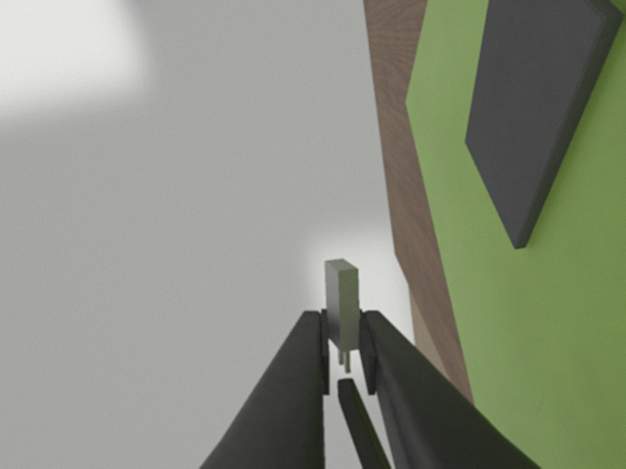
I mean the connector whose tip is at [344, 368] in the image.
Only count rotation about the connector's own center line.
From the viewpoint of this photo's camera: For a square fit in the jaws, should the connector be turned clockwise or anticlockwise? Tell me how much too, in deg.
clockwise, 18°
